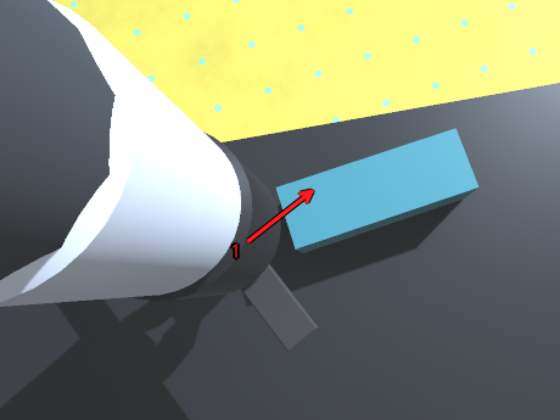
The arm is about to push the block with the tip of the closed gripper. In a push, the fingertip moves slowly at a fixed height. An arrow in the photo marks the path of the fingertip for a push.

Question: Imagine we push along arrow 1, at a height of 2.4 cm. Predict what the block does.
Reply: It slides, and turns clockwise by about 10° (seen from above).
